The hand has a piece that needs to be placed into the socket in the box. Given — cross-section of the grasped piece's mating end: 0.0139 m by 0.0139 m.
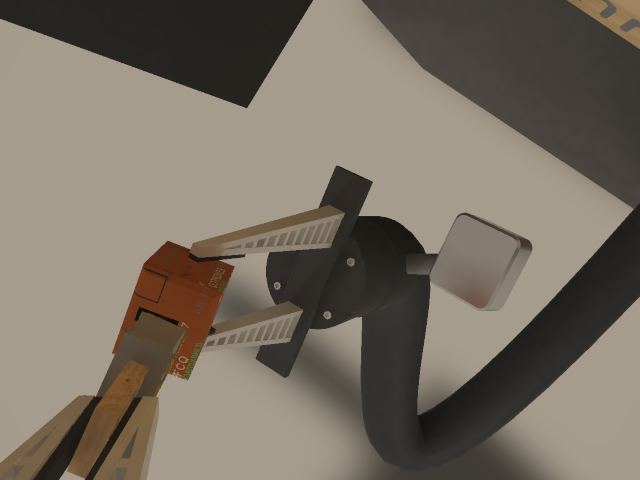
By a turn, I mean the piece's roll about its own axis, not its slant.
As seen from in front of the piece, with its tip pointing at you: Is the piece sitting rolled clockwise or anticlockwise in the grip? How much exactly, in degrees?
anticlockwise, 25°
